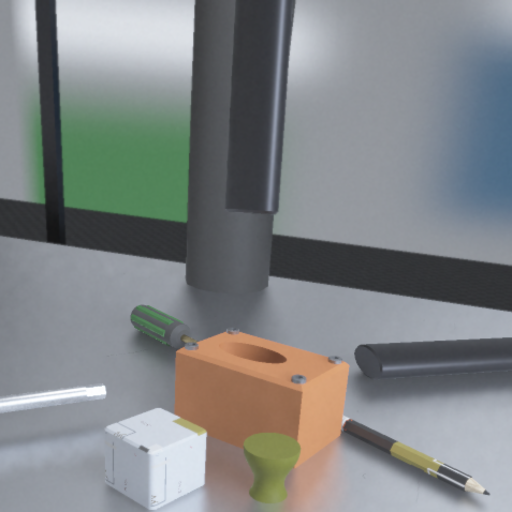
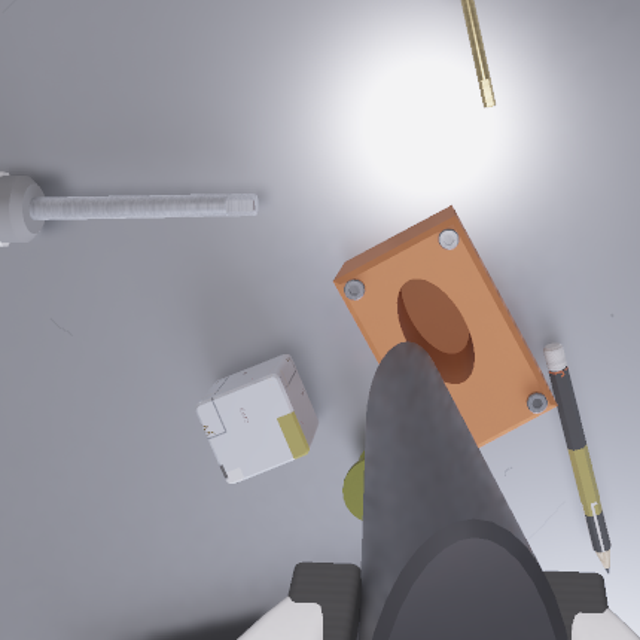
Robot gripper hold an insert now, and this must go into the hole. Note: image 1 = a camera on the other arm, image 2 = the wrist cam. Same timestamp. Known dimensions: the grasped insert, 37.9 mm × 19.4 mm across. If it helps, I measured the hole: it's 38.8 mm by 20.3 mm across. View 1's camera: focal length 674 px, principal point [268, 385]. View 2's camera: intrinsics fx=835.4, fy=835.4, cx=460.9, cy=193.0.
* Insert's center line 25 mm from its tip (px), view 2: [410, 441]
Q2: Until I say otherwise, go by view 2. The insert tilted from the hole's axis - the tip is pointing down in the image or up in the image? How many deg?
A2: 8 deg down
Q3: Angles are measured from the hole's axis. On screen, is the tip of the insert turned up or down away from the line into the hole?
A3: down
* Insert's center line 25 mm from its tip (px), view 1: [254, 154]
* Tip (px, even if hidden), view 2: [405, 418]
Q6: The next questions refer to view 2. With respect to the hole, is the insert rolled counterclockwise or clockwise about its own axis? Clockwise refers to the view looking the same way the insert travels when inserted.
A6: Clockwise
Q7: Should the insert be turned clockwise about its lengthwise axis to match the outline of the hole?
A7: No
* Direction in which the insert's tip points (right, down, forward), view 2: [-0.11, 0.06, 0.99]
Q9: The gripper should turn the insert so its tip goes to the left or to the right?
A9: So the tip goes to the right.
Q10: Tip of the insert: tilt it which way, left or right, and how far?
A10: 4° to the right
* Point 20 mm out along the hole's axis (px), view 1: [255, 313]
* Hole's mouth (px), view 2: [436, 331]
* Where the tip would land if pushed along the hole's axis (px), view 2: [411, 345]
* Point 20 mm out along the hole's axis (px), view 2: [436, 347]
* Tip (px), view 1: [250, 213]
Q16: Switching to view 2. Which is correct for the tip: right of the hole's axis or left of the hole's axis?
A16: Left
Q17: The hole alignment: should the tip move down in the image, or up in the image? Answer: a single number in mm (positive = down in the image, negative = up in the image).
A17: -5
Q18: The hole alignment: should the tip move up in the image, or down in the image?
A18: Up
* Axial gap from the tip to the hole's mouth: 69 mm
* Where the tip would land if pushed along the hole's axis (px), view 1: [241, 357]
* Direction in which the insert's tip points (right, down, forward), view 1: [-0.07, 0.97, 0.24]
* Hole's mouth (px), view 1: [252, 352]
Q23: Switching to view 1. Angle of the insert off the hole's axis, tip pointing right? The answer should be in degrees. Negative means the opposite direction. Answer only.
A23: 0
